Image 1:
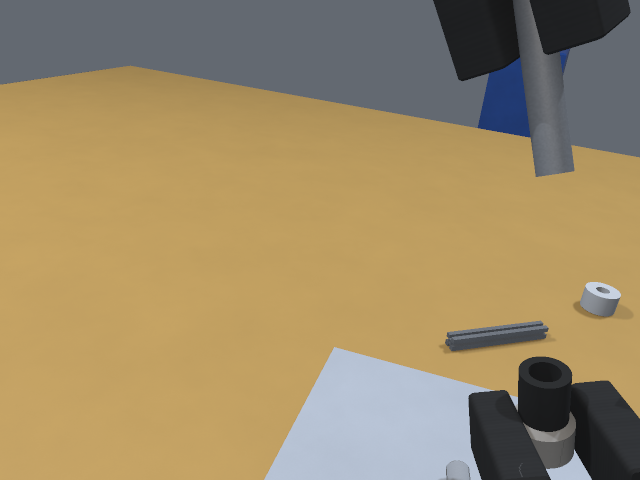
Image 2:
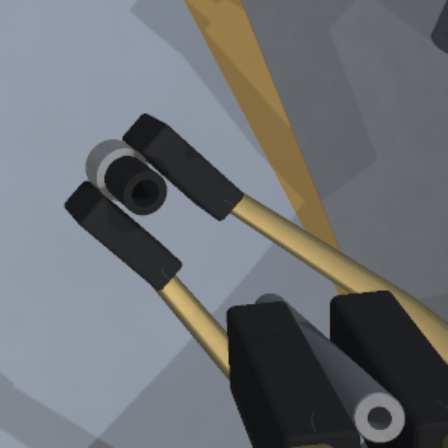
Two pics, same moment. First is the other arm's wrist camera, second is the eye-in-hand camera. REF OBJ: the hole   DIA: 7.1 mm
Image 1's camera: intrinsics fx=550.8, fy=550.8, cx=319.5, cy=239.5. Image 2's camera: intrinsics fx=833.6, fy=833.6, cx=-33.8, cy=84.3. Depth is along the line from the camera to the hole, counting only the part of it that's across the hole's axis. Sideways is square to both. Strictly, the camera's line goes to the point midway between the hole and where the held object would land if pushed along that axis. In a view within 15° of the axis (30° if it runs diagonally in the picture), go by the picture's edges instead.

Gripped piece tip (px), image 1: (554, 174)
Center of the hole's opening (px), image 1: (544, 371)
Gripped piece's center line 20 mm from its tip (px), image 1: (540, 62)
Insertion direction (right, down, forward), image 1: [0.14, 0.90, 0.42]
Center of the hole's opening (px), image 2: (145, 193)
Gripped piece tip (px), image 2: (270, 310)
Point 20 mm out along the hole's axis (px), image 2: (183, 224)
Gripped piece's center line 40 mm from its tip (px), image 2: (350, 389)
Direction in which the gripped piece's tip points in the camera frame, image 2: [0.08, -0.01, 1.00]
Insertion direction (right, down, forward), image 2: [-0.21, -0.22, 0.95]
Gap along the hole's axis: 49.8 mm
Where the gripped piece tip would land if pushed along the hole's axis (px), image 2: (156, 214)
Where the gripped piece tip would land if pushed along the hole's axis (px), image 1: (545, 391)
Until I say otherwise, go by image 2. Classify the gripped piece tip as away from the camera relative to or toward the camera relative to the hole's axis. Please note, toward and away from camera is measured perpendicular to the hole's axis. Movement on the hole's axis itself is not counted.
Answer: Away
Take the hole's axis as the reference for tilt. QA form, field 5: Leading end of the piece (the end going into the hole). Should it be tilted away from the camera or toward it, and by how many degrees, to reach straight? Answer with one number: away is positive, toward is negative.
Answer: -21°
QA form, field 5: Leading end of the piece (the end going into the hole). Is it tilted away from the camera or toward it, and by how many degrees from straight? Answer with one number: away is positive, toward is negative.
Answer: 21°
